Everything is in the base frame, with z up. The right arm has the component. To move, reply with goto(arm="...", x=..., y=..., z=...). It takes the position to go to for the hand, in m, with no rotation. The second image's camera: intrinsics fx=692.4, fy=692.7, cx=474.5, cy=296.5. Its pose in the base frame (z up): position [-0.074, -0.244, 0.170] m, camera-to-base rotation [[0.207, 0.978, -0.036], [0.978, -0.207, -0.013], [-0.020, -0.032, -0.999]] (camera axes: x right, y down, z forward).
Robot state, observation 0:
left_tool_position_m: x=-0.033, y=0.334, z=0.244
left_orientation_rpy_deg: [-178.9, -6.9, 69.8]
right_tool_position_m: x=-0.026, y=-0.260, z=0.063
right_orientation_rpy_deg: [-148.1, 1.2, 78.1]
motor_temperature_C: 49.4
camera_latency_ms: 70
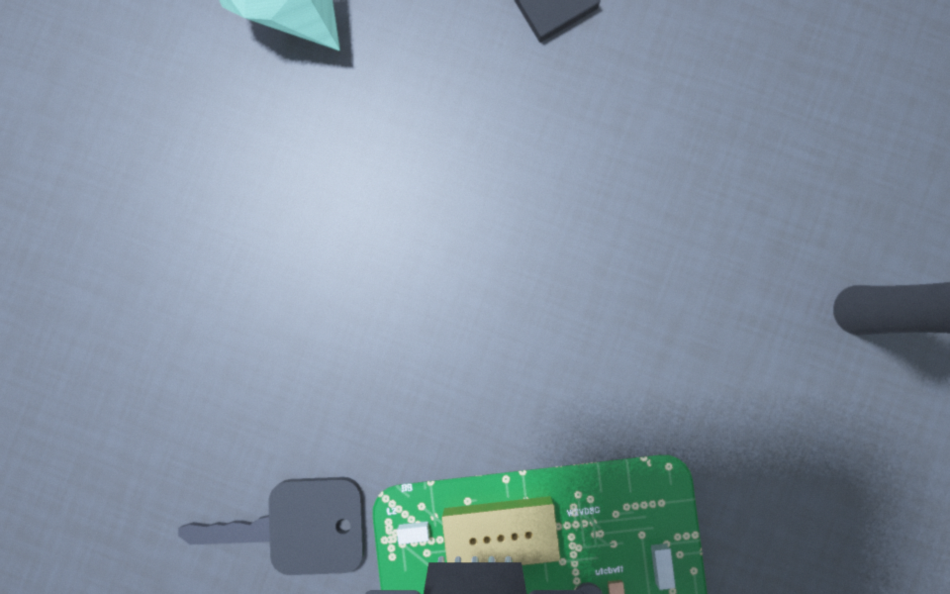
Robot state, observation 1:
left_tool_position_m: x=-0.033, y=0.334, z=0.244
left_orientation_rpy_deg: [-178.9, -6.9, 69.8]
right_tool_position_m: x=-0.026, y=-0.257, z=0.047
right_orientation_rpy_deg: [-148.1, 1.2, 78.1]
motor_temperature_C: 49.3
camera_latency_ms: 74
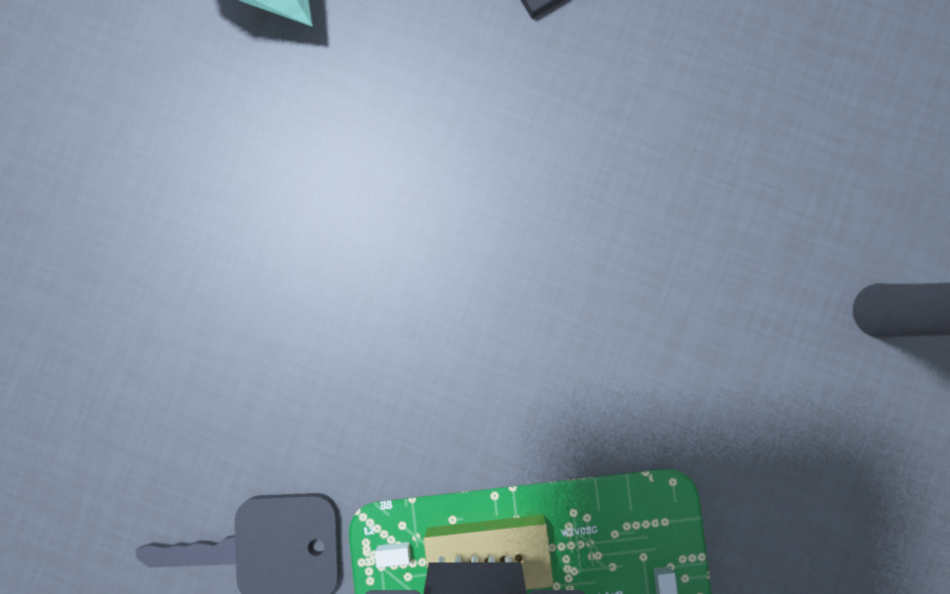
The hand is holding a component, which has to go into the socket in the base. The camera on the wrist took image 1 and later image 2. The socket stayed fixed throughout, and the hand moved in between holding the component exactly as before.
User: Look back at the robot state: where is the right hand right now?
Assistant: x=-0.026, y=-0.257, z=0.047

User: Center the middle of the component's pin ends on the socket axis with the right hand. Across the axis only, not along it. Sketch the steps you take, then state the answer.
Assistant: Now at x=-0.026, y=-0.257, z=0.047
Move by x=0.005, y=0.002, z=0.000
x: -0.026 + 0.005 = -0.021
y: -0.257 + 0.002 = -0.255
z: 0.047 + 0.000 = 0.047
Answer: goto(arm="right", x=-0.021, y=-0.255, z=0.047)

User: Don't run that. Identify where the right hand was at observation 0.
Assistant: x=-0.026, y=-0.260, z=0.063
